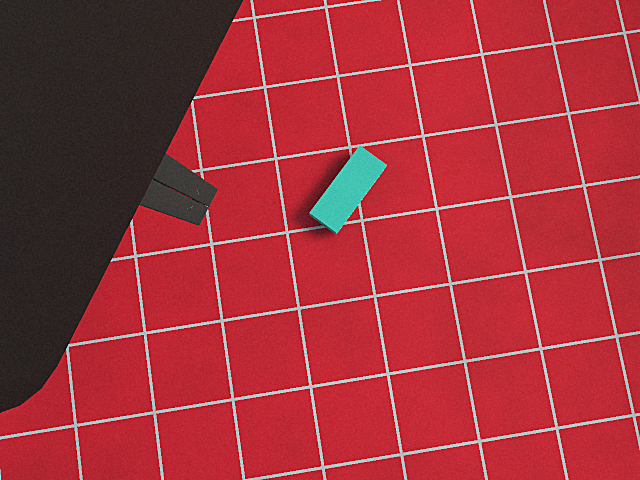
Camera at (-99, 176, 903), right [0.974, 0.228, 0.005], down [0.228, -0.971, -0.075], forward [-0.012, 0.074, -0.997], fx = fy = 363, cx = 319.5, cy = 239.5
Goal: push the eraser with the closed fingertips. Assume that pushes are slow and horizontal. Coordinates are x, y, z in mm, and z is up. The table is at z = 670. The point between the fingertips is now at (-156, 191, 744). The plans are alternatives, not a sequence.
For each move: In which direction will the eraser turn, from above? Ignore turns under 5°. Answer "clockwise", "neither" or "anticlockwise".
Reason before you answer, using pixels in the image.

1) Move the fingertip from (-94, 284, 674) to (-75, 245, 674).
Center of mass: (347, 190)
Path: (364, 106) to (379, 171)
Looking along the push, its line passes 23 mm left of the center of mass.
Pushing on the left turns it clockwise.
Answer: clockwise

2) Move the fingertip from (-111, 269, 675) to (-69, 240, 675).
Center of mass: (347, 190)
Path: (333, 122) to (387, 179)
Looking along the push, its line passes 24 mm left of the center of mass.
Pushing on the left turns it clockwise.
Answer: clockwise
